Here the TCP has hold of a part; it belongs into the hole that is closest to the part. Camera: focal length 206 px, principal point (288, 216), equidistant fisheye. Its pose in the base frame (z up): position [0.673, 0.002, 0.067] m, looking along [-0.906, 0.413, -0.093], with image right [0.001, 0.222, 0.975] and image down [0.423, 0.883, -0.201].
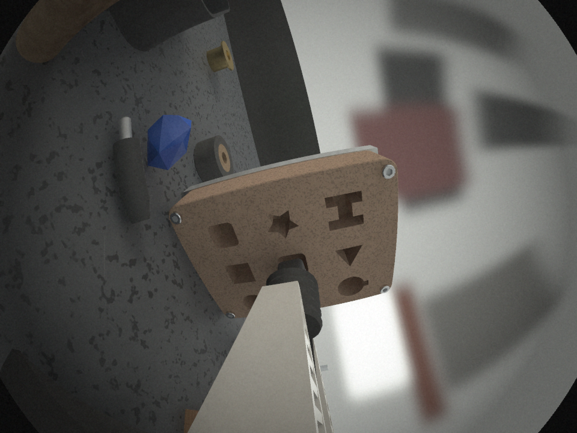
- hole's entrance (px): (293, 265)
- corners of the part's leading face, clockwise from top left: (277, 262), (300, 257), (307, 274), (285, 279)
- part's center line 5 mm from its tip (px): (292, 275)
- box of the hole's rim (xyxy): [276, 252, 309, 277]
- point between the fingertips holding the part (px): (290, 312)
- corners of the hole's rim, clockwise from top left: (276, 257), (304, 252), (309, 273), (283, 277)
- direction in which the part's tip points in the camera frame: [0.02, -0.47, 0.88]
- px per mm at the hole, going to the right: 2.0
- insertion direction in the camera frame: [-0.01, -0.44, 0.90]
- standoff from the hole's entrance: 2.3 mm
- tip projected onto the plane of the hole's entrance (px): (292, 265)
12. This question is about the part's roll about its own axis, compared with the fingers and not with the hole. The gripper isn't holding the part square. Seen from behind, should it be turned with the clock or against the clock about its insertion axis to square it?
It should be turned with the clock.
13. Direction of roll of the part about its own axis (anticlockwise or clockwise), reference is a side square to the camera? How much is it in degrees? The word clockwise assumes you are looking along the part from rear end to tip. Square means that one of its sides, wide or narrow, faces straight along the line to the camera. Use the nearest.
18° anticlockwise
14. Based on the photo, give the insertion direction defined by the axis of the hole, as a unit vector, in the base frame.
[-1.00, -0.02, 0.00]
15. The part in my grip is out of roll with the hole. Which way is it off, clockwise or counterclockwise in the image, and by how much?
Counterclockwise, by 5°.
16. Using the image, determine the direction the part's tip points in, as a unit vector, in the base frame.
[-1.00, -0.04, 0.03]
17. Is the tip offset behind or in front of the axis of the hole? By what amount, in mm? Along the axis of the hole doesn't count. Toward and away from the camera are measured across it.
0.1 mm behind
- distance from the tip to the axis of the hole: 0.4 mm
